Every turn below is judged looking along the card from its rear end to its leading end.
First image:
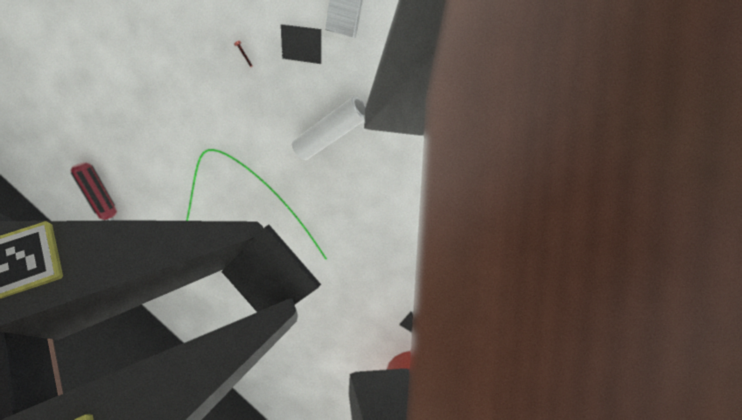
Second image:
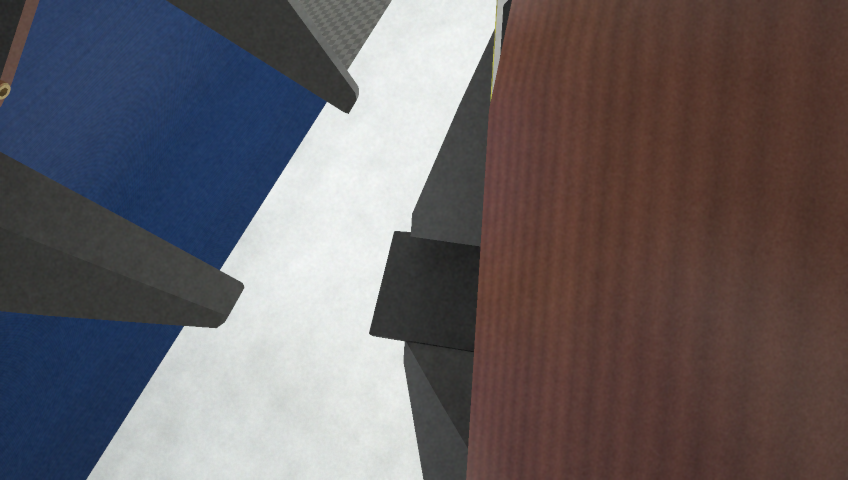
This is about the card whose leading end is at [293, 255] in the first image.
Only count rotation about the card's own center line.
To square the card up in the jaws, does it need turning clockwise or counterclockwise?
Counterclockwise
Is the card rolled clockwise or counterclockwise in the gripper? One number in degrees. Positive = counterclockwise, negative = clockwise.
-24
